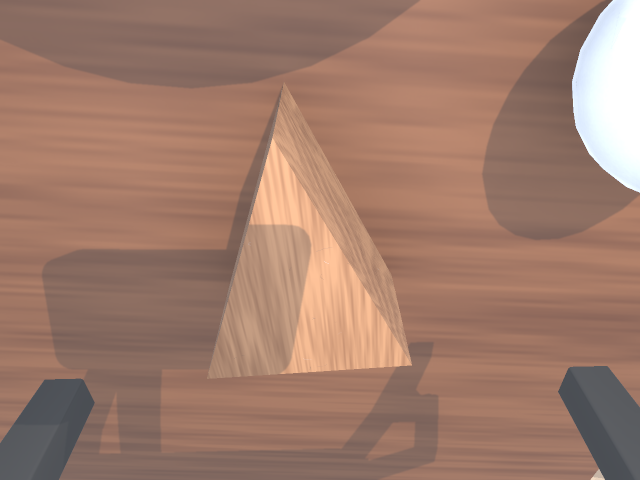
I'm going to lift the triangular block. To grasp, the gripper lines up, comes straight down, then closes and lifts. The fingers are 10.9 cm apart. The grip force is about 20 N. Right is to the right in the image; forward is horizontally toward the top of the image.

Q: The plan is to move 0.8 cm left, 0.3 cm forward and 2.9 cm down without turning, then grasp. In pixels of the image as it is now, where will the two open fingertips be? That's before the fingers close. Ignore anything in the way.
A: [99, 297] and [490, 288]

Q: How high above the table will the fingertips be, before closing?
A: 3.5 cm

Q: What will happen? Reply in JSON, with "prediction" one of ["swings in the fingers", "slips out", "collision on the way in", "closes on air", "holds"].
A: {"prediction": "holds"}
